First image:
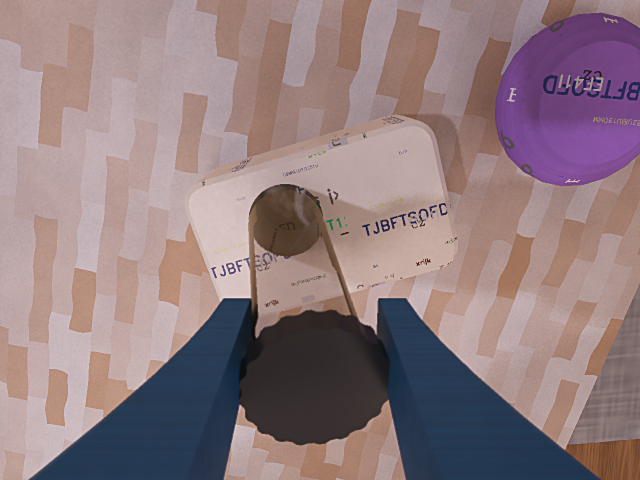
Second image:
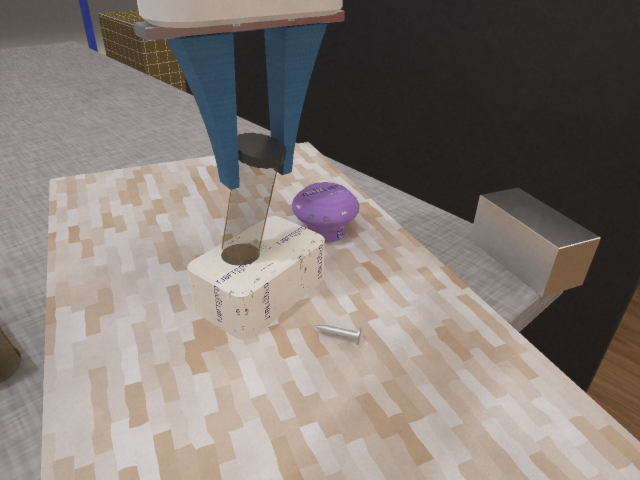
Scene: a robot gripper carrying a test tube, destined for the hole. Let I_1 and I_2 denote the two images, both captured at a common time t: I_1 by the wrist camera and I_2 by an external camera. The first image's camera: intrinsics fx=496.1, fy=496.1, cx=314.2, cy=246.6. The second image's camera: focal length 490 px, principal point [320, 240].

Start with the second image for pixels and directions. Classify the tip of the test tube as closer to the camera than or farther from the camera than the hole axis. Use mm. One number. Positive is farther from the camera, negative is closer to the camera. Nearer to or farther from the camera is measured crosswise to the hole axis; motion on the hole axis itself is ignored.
0.0
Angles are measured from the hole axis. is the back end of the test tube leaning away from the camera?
no
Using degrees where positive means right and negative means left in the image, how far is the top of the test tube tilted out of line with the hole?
12°
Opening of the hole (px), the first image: [286, 220]
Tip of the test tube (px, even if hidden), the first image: [285, 223]
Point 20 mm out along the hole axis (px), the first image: [282, 236]
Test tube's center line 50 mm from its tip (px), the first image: [300, 300]
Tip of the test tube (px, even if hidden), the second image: [240, 249]
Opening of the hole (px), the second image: [240, 254]
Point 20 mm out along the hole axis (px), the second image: [238, 230]
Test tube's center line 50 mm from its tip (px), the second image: [251, 191]
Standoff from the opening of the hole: 4.0 mm
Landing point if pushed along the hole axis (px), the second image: [240, 254]
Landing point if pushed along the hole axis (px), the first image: [286, 221]
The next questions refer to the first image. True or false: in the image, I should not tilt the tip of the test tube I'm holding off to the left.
True
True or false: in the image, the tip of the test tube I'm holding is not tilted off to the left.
False
